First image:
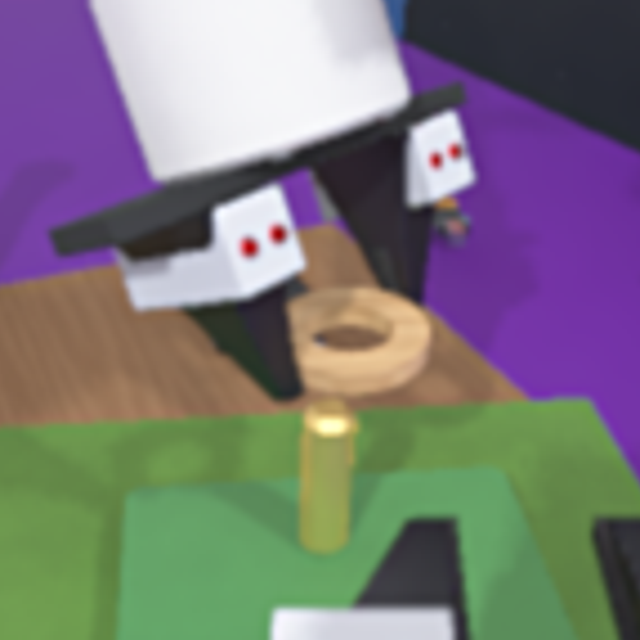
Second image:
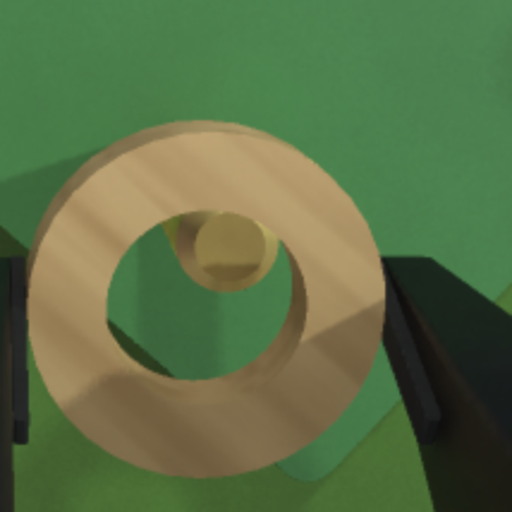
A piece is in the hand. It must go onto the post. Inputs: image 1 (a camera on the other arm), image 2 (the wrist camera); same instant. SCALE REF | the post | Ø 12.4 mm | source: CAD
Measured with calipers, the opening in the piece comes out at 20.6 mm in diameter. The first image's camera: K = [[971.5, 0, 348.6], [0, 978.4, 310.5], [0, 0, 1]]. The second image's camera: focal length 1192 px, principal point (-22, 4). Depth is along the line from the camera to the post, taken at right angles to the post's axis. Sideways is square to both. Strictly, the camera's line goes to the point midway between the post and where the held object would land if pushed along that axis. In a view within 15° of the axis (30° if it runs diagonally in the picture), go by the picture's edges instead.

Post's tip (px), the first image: (330, 409)
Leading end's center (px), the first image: (350, 348)
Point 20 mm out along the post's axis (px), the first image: (334, 338)
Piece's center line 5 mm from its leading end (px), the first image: (350, 330)
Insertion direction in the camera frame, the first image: [-0.06, 0.85, 0.52]
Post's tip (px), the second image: (230, 246)
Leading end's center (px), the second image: (196, 288)
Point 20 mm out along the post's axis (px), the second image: (268, 305)
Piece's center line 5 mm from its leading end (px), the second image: (205, 306)
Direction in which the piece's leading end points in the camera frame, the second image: [-0.01, -0.13, 0.99]
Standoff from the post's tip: 14 mm
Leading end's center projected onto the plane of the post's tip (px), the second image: (176, 248)
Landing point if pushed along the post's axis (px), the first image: (346, 397)
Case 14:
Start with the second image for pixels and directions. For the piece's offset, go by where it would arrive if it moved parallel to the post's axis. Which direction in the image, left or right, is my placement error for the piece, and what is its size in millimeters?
Left, 6 mm
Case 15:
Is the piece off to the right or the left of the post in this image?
The left
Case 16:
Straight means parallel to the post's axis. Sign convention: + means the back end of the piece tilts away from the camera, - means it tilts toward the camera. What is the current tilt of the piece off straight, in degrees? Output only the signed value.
+2
